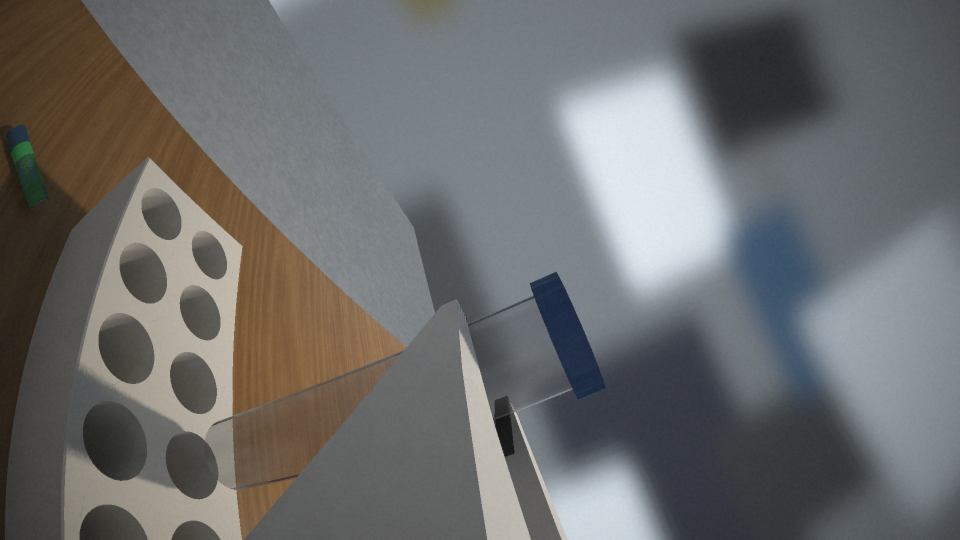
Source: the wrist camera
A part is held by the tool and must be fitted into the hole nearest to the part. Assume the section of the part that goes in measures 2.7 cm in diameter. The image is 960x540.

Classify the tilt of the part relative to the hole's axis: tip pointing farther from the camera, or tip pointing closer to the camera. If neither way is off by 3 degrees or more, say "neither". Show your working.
If it were straight, the part would be seen about 45° from end-on
It's seen about 41° from end-on
Its back end leans 45 - 41 = 4° closer to the camera, so its tip points farther from the camera
So: farther
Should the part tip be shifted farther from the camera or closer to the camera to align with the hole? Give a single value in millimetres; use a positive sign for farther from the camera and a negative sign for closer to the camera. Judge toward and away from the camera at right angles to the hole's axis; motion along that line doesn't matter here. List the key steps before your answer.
Tip at (230, 455), hole at (193, 465)
Gap along the axis ≈ 22.7 mm
Pushed straight in, it lands at (195, 463)
Its miss has a component of 2.9 px farther from the camera
Scale that way ≈ 1.76 px/mm
Offset = 2.9 / 1.76 = 1.6 mm
So: -1.6
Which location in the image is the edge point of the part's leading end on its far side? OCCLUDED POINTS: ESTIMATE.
(252, 449)
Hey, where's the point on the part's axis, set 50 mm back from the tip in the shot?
(329, 425)
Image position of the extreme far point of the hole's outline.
(215, 459)
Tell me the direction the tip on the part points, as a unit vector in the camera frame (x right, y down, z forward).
[-0.91, 0.40, 0.13]
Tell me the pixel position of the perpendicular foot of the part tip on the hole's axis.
(228, 456)
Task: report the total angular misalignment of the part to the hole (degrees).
4 degrees
